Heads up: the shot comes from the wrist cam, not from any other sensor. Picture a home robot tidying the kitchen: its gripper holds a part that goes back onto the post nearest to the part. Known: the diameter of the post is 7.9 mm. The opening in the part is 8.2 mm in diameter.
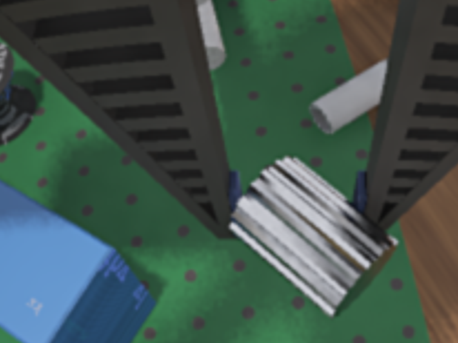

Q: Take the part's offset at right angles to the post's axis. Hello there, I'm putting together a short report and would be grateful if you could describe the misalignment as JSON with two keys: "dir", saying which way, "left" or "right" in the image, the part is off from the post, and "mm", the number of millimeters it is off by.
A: {"dir": "right", "mm": 4.3}
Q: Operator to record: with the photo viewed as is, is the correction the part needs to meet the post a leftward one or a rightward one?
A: Leftward
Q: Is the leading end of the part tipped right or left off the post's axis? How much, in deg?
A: 33° left
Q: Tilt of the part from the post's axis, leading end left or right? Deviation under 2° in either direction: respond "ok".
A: left
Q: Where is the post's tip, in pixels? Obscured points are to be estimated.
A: (205, 59)
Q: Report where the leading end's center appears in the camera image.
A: (264, 195)
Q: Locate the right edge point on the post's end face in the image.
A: (225, 54)
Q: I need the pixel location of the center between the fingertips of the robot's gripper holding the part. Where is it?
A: (297, 226)
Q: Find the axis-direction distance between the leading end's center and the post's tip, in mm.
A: 33.5
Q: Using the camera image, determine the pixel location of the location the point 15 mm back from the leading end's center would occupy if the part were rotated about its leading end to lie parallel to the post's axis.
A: (284, 273)
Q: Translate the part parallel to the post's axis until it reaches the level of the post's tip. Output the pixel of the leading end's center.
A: (226, 52)
